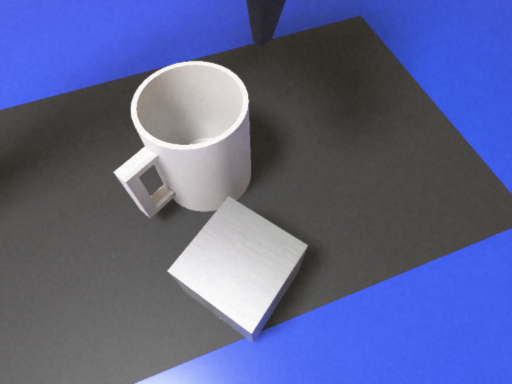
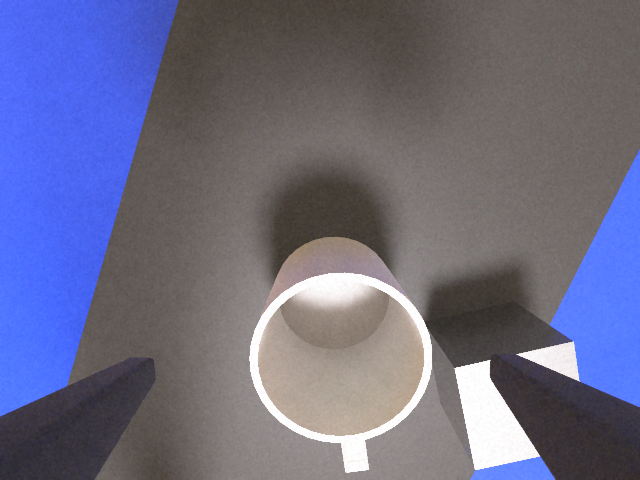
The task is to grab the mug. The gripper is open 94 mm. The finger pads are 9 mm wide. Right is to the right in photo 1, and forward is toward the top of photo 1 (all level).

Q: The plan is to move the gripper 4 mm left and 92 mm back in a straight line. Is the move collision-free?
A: Yes.
